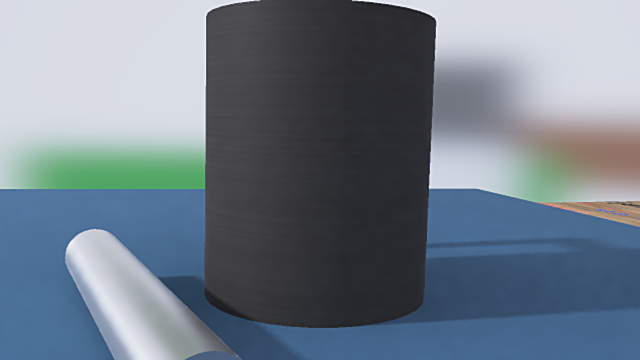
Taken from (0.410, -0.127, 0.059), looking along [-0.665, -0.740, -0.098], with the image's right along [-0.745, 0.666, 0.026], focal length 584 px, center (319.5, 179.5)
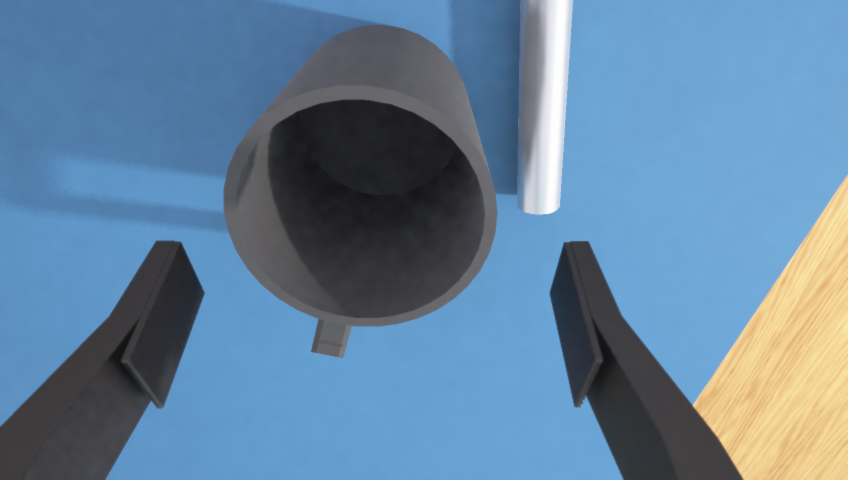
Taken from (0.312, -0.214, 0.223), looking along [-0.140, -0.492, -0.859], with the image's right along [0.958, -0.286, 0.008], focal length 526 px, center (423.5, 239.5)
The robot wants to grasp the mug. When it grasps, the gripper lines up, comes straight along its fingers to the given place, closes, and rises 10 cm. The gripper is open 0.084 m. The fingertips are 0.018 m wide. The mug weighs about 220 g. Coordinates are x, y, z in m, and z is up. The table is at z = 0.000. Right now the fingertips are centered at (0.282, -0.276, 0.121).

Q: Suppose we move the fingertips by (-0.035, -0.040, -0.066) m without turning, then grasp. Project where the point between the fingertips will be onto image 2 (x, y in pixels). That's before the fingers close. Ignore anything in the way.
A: (335, 276)

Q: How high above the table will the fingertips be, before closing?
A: 0.055 m

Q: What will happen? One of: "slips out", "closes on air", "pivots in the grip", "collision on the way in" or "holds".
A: holds
